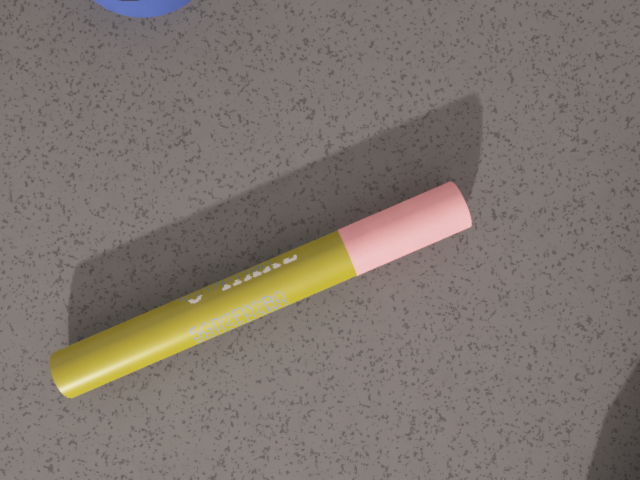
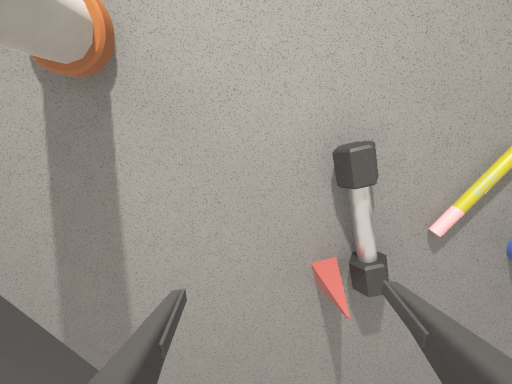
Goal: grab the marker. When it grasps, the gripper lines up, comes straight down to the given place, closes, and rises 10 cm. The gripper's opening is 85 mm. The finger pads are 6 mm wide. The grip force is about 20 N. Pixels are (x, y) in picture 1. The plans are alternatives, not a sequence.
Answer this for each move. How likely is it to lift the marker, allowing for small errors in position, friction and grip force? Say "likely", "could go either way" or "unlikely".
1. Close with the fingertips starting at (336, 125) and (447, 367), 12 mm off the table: could go either way
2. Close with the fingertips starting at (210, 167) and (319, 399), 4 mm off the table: likely
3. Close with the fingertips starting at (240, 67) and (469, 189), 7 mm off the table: unlikely
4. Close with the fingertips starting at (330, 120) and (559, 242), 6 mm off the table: unlikely
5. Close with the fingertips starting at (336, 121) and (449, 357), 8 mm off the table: likely
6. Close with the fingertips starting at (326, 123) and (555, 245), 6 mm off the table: unlikely
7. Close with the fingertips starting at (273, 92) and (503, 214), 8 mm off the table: unlikely
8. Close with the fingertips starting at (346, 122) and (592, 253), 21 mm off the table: unlikely
